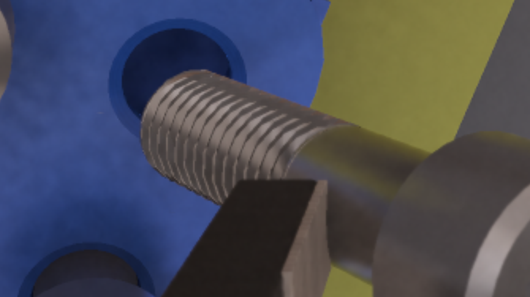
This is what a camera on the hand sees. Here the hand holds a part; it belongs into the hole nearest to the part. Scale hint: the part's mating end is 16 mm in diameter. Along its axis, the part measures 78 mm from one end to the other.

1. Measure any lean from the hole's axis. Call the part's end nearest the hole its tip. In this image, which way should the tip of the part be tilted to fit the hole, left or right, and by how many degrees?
Right, 21 degrees
